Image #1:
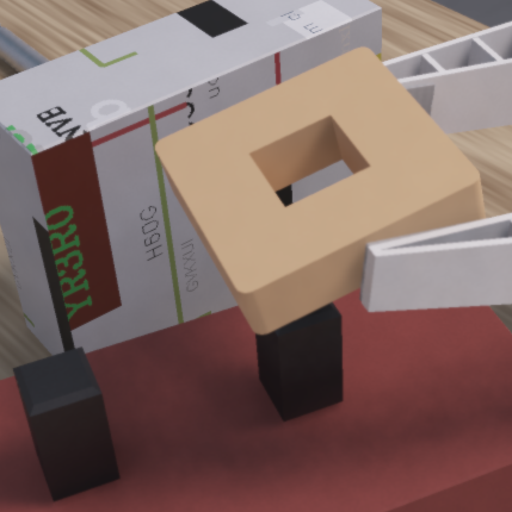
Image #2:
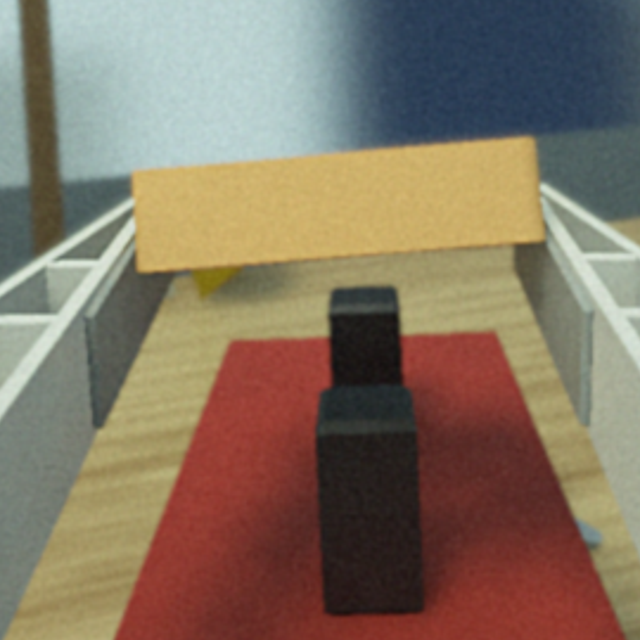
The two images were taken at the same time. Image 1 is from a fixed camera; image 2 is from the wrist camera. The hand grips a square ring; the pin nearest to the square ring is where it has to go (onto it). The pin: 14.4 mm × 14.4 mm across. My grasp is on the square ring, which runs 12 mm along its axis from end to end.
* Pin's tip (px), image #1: (296, 299)
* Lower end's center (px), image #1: (321, 204)
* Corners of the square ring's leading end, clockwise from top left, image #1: (169, 186), (375, 89), (491, 224), (257, 339)
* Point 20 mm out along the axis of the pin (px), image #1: (292, 225)
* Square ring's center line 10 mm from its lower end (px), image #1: (310, 167)
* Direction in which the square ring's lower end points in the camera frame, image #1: [0.21, 0.64, 0.74]
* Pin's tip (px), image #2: (365, 402)
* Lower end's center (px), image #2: (345, 249)
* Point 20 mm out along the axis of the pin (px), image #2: (359, 269)
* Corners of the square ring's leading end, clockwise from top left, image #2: (132, 275), (205, 254), (495, 231), (550, 242)
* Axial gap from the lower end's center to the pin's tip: 25 mm
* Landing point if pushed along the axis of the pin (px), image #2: (353, 419)
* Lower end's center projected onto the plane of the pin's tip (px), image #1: (324, 296)
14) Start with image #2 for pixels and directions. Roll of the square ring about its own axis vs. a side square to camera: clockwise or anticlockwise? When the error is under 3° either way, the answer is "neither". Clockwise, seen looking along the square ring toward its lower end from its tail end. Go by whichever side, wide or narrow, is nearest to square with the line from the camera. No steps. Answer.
neither
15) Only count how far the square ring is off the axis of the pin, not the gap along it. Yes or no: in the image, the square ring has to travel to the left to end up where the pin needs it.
No
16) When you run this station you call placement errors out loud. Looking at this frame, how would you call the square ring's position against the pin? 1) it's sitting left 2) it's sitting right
1
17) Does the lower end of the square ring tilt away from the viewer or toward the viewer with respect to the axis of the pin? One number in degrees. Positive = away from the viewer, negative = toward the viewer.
-12.3
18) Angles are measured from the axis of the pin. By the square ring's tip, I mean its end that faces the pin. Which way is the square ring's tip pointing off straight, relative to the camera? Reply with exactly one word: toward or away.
toward
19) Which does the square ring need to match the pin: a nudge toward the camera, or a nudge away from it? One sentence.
It needs a nudge away from the camera.
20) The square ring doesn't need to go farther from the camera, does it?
Yes, it does.
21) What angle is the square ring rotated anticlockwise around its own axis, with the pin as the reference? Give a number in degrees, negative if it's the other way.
0.0
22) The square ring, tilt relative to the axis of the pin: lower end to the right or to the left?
Right
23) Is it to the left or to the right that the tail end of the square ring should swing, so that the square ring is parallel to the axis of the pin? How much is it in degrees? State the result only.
2.2° right
